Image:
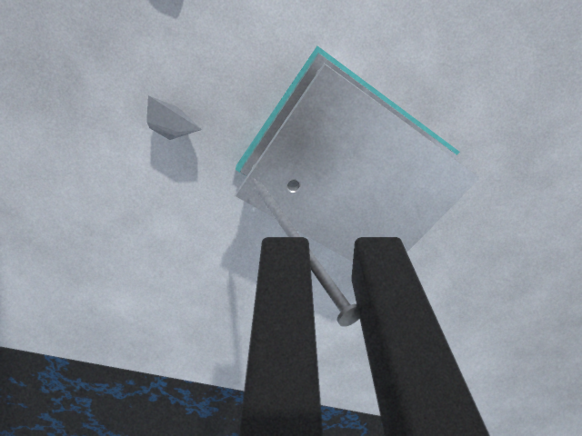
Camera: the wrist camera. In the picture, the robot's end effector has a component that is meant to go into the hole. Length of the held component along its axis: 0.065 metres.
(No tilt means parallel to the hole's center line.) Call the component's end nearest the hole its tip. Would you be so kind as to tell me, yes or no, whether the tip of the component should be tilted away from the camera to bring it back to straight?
Yes
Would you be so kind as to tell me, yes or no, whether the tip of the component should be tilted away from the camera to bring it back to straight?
Yes
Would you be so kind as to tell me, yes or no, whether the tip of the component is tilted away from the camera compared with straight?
No
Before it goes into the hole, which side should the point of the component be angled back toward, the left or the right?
It should be angled back toward the right.
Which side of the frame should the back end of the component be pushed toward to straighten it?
Left
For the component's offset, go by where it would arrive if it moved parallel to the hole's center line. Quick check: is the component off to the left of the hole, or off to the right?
It's off to the left.
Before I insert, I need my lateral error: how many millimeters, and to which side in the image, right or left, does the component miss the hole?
14.7 mm, left
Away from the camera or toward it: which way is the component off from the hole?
toward
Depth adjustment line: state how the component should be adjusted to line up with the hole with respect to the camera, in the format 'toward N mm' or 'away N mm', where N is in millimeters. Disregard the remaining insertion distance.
away 5.9 mm
